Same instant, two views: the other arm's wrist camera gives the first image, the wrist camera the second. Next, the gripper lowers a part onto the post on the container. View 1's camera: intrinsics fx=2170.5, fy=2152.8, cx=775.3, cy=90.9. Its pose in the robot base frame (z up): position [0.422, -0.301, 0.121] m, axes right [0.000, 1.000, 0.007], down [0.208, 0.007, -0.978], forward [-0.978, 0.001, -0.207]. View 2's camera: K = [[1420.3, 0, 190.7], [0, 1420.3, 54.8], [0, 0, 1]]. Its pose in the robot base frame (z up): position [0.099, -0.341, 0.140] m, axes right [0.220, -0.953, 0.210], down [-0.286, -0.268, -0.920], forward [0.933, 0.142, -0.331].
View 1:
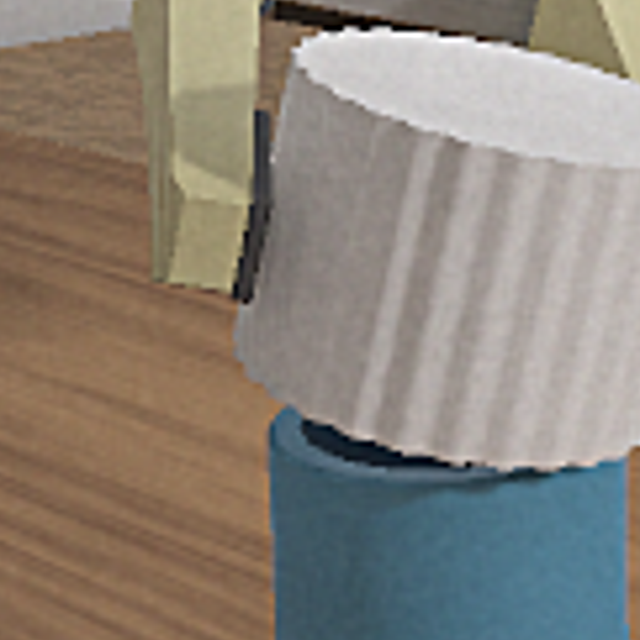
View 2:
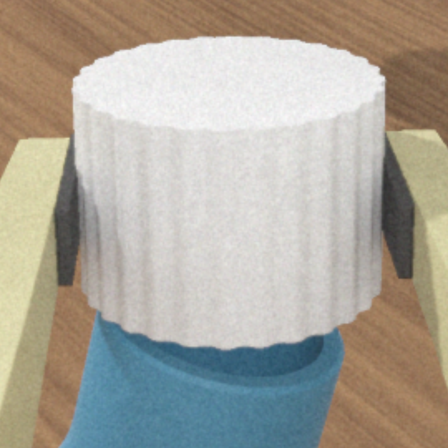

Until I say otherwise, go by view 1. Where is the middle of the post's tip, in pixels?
(448, 415)

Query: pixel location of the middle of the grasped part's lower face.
(448, 375)

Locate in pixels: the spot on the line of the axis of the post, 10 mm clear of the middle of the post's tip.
(445, 303)

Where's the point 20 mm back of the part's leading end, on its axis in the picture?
(501, 150)

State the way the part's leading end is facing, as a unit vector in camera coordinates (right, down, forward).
[-0.24, 0.95, 0.21]

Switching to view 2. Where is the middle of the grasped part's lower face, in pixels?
(231, 276)

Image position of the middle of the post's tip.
(223, 317)

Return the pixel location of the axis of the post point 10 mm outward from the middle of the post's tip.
(242, 243)

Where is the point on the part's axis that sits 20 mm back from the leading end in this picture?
(228, 118)

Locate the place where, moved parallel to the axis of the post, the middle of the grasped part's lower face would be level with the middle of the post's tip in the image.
(223, 308)

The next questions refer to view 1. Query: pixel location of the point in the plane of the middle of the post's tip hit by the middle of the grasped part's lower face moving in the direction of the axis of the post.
(450, 424)

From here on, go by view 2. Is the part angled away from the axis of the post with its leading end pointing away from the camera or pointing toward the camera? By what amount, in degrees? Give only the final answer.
Toward, 1°

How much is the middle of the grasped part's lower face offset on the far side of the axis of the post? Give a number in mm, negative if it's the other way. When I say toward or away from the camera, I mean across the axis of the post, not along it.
+2

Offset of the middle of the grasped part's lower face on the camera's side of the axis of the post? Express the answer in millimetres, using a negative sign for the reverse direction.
-2

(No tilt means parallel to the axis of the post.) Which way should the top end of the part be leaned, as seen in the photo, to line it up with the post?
Right

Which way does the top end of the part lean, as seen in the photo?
Left
